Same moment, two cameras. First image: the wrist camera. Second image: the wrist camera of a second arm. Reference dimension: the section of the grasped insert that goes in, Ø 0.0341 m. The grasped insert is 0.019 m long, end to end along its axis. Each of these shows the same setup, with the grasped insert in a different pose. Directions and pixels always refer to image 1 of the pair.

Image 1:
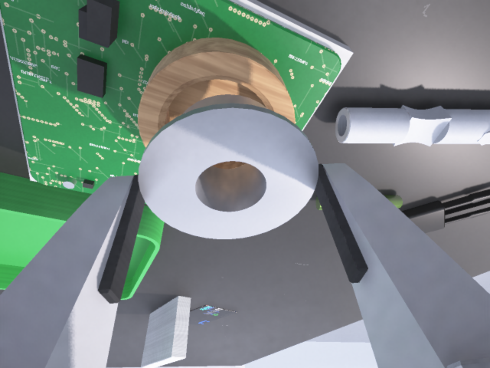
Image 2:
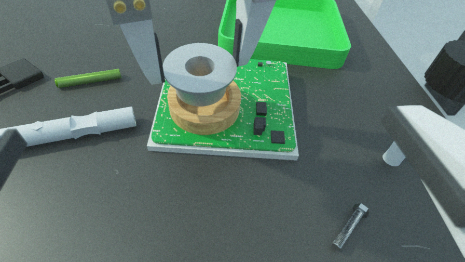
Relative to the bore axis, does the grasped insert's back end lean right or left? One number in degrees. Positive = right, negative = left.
+1
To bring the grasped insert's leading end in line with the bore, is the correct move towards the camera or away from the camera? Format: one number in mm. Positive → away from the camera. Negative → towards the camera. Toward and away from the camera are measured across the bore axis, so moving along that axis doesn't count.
+1
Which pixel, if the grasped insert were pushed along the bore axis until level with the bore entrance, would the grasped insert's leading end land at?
(227, 131)
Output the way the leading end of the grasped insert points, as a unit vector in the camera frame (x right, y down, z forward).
[-0.09, -0.69, 0.71]

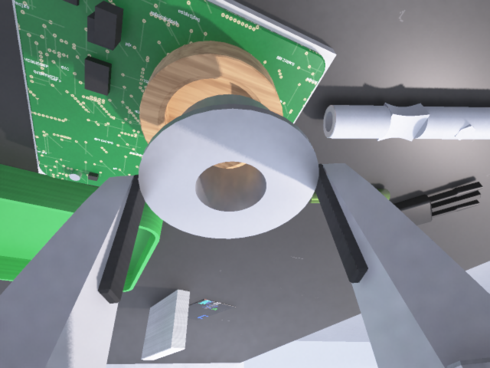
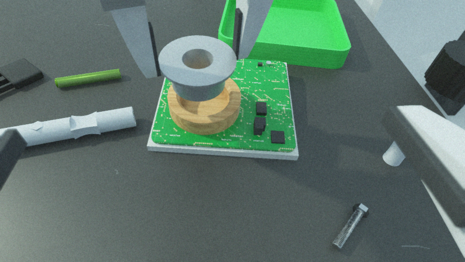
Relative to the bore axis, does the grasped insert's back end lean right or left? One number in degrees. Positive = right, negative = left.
0
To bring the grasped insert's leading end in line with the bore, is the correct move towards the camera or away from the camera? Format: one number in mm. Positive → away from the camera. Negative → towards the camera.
+5
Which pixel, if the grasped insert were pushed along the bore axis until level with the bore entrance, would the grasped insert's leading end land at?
(226, 117)
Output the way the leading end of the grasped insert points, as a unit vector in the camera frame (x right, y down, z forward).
[-0.08, -0.70, 0.71]

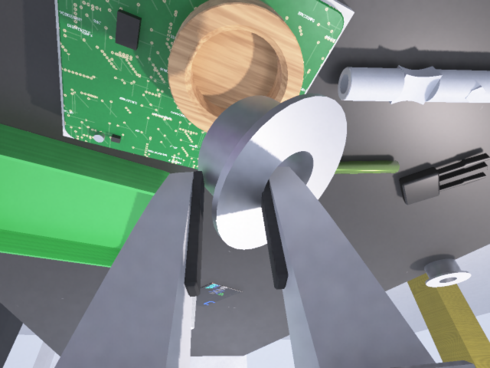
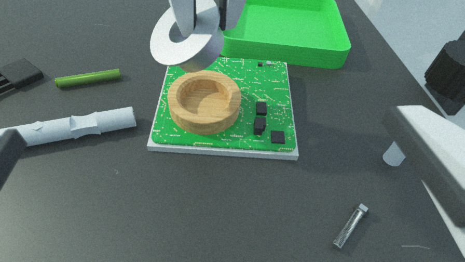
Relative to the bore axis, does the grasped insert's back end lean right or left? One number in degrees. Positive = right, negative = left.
+33
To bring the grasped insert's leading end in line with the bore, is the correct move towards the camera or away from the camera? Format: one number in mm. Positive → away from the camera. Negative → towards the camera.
-6
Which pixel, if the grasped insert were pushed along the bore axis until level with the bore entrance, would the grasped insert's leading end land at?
(239, 98)
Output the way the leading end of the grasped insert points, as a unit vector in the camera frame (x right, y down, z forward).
[-0.61, -0.53, 0.59]
